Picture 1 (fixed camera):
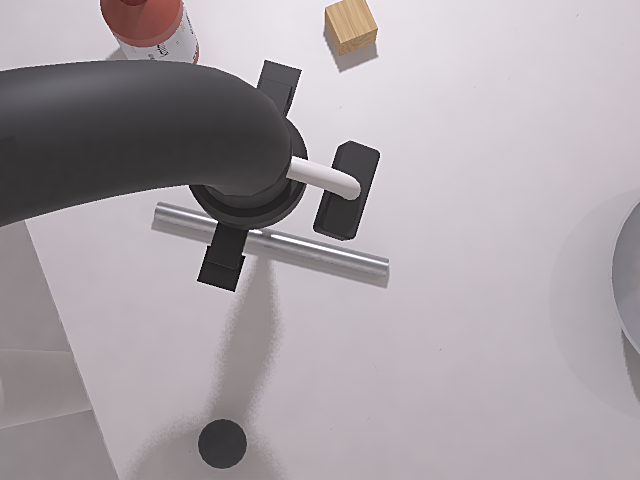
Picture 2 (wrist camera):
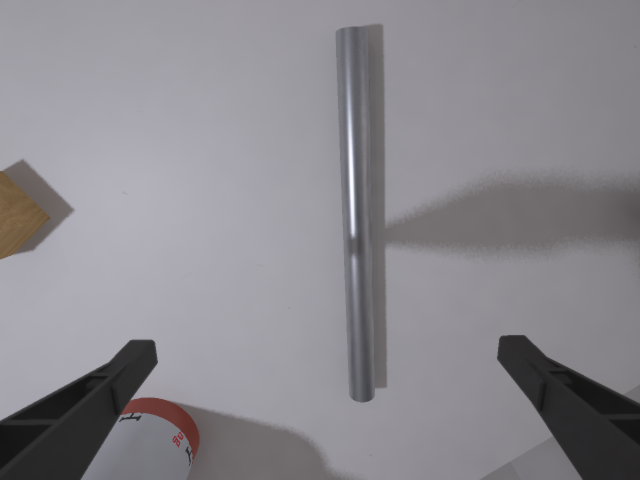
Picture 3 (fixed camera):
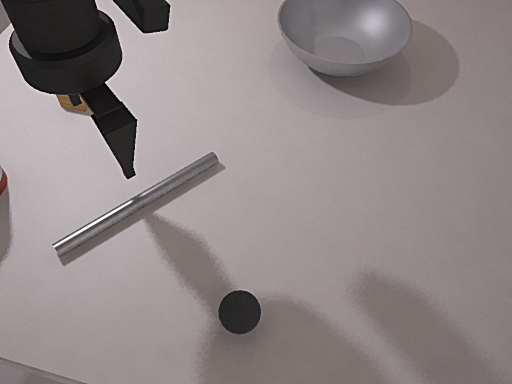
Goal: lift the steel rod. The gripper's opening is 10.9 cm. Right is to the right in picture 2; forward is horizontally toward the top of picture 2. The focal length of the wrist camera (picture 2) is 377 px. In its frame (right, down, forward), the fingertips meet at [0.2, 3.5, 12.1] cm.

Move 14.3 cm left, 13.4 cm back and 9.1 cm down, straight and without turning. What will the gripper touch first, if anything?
The bottle

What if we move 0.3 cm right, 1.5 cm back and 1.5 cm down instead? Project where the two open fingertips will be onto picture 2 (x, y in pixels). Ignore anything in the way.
[187, 365] and [483, 362]

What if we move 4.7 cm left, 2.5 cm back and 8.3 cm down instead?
[140, 310] and [338, 307]
